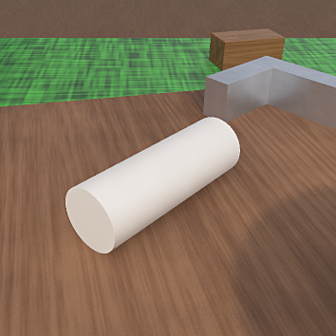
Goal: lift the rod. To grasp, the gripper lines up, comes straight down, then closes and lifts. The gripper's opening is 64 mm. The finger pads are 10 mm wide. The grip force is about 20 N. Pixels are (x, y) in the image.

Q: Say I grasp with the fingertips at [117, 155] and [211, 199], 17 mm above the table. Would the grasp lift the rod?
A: Yes
